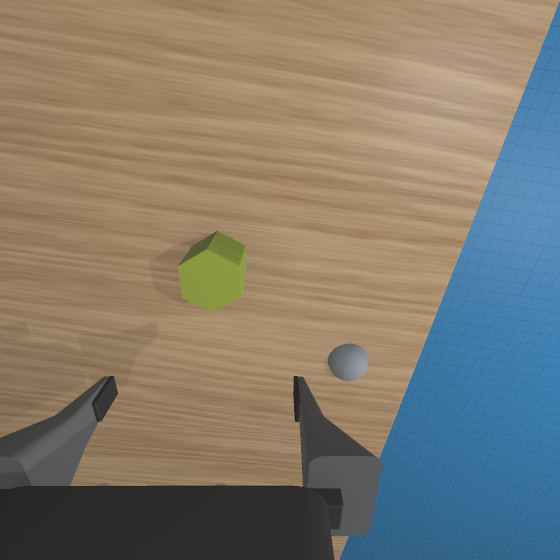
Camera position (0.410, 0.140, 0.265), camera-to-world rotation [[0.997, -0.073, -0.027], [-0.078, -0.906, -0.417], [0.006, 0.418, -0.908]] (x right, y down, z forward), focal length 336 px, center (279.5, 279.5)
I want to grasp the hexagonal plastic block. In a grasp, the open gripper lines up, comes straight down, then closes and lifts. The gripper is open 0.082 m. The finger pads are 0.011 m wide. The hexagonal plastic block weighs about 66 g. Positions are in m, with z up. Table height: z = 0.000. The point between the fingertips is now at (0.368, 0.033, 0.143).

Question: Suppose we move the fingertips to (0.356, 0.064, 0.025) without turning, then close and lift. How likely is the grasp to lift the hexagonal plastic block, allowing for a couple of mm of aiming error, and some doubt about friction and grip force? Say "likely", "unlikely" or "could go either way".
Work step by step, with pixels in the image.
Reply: Open fingertips: (158, 242) and (268, 243)
Their height above the table: 0.025 m
Way in: clear.
The fingers overlap it by 0.019 m from their tips.
They meet a corner or a slope.
That's too steep for friction to hold.
Answer: unlikely
